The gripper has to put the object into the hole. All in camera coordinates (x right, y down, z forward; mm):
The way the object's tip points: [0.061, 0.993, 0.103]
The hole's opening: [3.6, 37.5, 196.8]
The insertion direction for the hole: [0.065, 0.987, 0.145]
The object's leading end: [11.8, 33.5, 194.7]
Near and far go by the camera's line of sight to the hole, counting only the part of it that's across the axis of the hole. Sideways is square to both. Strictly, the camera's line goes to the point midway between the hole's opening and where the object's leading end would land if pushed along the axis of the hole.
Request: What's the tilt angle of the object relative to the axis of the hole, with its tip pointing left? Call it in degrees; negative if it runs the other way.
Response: 0
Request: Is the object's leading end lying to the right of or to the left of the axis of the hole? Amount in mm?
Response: Right, 8 mm
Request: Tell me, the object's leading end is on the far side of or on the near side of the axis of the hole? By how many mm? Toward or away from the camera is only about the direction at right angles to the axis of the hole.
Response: Near side, 1 mm
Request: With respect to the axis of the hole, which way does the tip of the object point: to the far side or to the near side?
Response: Near side
